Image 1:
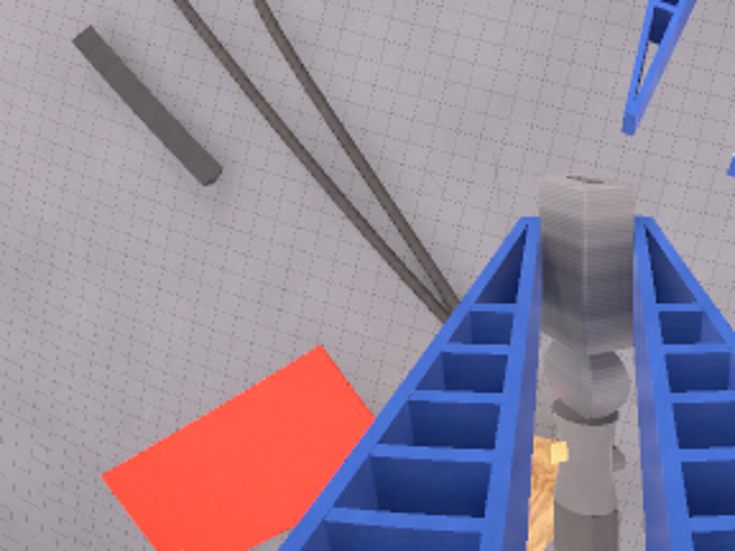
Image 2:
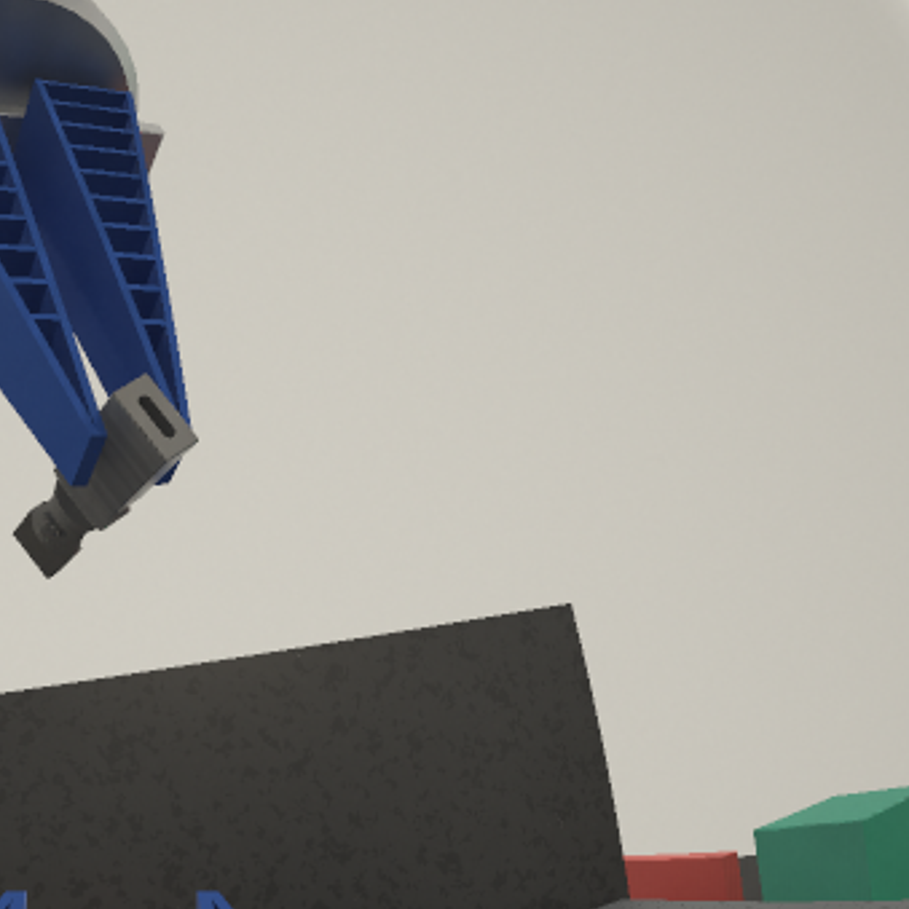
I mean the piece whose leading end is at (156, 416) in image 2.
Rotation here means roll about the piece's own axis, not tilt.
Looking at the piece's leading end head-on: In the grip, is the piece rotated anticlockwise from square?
yes
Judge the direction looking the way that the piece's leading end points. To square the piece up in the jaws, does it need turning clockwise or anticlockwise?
anticlockwise
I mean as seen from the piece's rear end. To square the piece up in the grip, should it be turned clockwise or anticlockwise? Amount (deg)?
anticlockwise, 30°
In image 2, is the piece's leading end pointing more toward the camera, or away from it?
toward
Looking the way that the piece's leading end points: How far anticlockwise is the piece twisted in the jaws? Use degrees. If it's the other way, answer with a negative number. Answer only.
-30
